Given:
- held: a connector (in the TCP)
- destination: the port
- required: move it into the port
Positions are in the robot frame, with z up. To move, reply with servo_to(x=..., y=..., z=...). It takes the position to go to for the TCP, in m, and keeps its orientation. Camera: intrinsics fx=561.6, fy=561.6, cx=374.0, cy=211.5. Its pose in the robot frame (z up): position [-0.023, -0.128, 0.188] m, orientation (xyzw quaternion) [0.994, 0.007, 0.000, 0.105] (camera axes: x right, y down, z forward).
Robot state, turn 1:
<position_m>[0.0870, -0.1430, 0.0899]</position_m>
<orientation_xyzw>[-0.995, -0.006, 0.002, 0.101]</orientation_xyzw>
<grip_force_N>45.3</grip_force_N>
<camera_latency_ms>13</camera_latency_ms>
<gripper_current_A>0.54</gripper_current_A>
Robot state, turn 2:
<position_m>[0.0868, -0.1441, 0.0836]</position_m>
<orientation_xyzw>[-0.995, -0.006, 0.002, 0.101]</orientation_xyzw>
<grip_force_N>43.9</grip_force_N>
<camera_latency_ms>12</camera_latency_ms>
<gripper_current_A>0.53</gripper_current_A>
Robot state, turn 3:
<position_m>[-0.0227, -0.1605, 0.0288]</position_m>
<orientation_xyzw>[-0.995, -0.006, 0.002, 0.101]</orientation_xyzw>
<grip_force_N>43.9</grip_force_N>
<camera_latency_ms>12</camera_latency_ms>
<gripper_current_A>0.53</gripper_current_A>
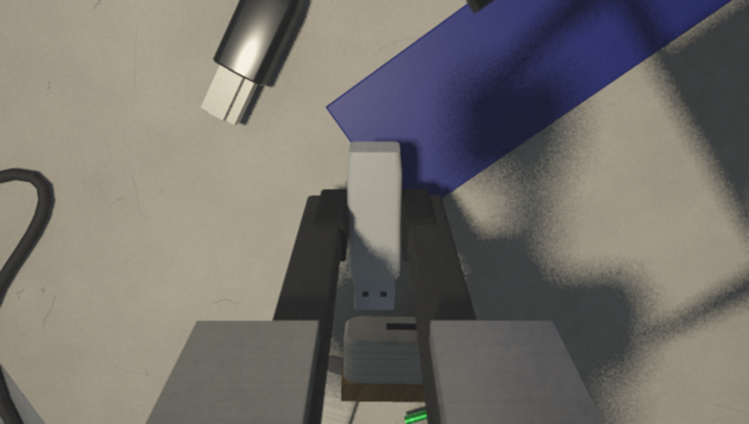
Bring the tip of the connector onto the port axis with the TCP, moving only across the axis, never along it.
servo_to(x=-0.0126, y=-0.1605, z=0.0231)

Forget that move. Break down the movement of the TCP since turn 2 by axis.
[-0.1095, -0.0164, -0.0548]

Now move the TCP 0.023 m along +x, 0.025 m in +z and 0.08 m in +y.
servo_to(x=0.0003, y=-0.0805, z=0.0538)
